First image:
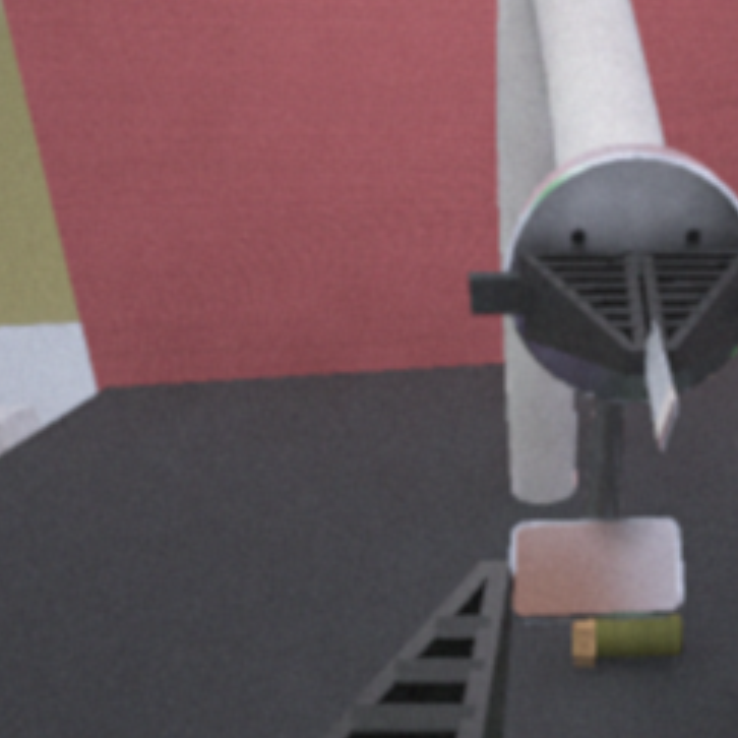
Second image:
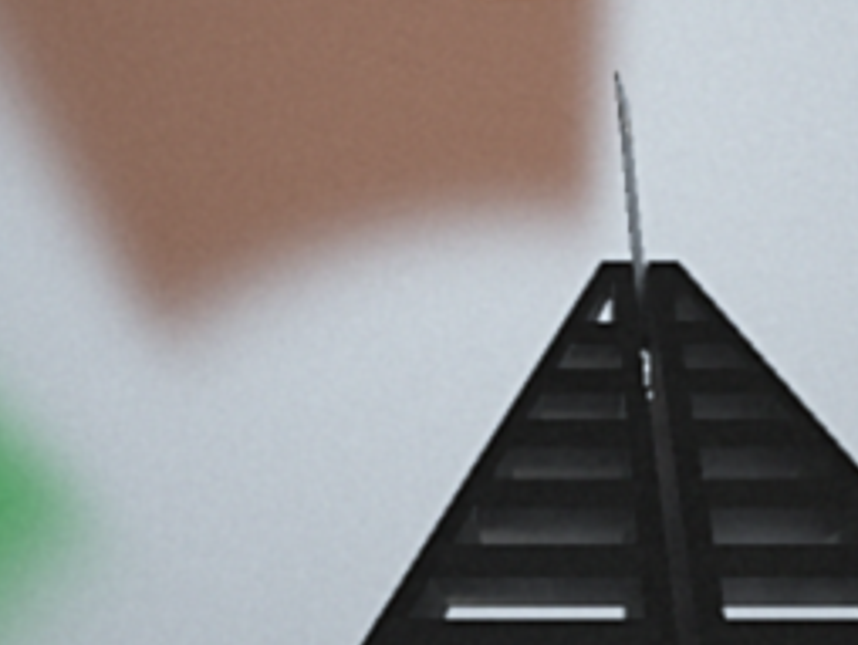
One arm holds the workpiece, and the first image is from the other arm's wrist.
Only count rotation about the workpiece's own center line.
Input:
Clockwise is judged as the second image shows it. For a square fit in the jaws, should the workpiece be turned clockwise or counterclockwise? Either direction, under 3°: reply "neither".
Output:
clockwise
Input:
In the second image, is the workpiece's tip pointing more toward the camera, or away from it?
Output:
away
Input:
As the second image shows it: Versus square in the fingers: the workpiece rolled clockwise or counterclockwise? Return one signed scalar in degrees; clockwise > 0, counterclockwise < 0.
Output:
-17
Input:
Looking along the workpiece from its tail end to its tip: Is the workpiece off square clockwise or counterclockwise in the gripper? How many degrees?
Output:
counterclockwise, 17°
